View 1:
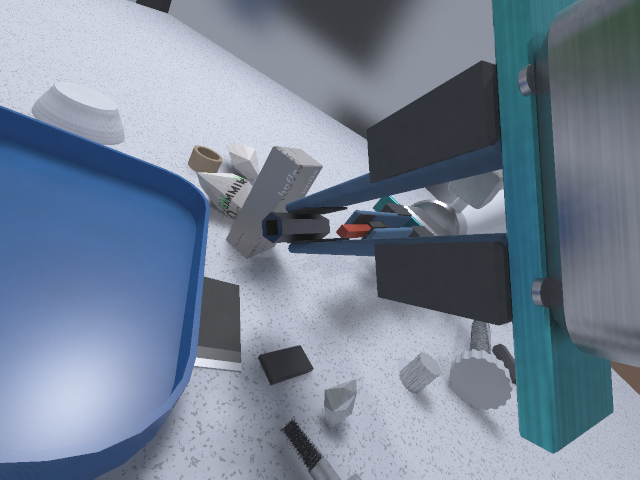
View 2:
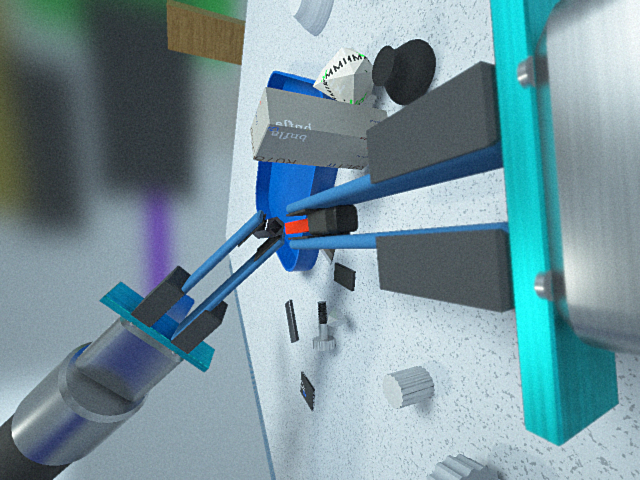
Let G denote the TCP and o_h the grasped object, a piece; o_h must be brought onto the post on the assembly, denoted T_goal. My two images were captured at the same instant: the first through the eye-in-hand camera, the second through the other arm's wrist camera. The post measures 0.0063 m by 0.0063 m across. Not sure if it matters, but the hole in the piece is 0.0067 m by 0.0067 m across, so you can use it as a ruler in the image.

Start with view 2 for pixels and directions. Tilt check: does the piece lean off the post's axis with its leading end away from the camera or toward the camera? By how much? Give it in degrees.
0°
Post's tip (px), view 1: [342, 231]
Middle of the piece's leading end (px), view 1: [320, 226]
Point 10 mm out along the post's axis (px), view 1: [333, 232]
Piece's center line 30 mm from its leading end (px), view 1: [283, 227]
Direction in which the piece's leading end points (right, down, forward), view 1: [0.56, -0.04, 0.82]
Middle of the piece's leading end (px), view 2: [275, 226]
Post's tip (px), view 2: [290, 228]
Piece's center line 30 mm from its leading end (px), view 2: [262, 229]
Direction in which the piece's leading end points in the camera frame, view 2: [0.44, -0.03, -0.90]
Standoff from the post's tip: 21.6 mm
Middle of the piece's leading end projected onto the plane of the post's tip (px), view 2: [287, 224]
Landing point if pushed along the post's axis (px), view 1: [341, 226]
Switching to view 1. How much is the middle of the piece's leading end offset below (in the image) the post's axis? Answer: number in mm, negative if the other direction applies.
-3.1
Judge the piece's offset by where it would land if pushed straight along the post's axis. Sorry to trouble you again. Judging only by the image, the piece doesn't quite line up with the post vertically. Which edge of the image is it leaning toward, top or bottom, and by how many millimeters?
Top, 3.1 mm
